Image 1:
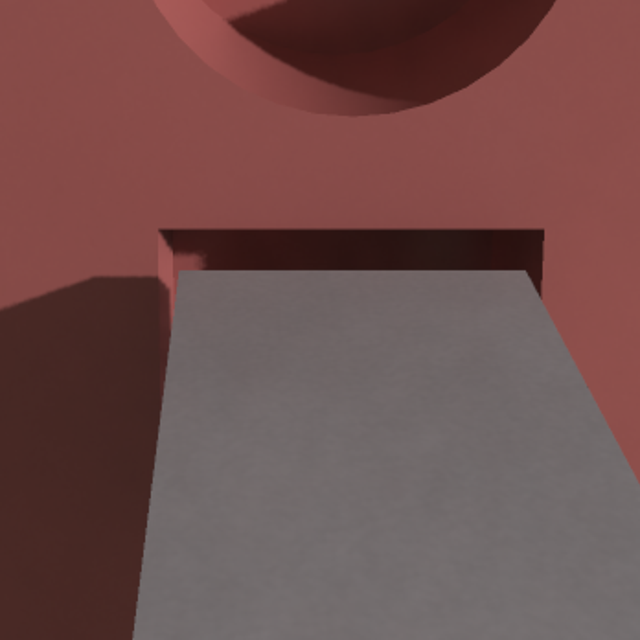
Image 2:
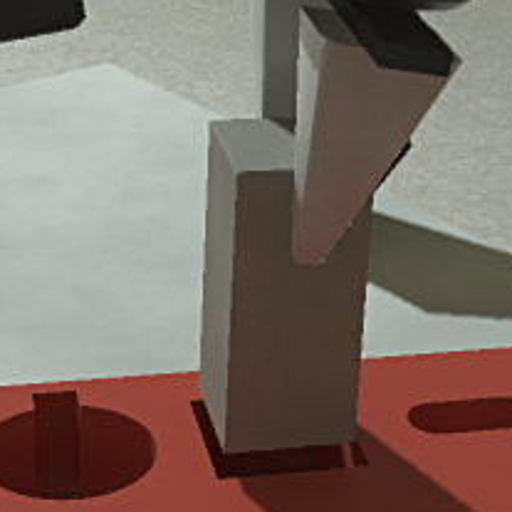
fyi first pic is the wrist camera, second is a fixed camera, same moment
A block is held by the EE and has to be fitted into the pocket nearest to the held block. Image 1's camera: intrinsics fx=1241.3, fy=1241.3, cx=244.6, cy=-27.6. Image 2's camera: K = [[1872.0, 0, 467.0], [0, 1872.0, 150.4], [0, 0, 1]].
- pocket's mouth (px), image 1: (348, 406)
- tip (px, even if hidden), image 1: (349, 426)
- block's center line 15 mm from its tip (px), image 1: (362, 515)
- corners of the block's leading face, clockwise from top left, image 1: (186, 274), (516, 274), (504, 570), (189, 570)
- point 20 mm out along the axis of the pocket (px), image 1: (366, 522)
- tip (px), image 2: (275, 415)
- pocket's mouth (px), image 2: (277, 432)
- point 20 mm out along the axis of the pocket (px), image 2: (281, 366)
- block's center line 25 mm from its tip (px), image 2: (280, 331)
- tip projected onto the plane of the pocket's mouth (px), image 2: (274, 433)
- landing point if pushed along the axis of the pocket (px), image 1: (344, 398)
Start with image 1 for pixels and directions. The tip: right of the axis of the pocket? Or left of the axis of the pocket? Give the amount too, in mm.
left, 0.2 mm
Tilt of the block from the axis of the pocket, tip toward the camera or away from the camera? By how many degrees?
0°
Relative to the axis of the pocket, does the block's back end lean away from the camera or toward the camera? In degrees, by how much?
0°
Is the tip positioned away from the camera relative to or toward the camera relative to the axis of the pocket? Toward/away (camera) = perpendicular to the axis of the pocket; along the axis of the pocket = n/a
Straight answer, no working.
toward
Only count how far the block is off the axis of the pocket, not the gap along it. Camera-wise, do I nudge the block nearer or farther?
farther
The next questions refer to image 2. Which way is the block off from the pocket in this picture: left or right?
left
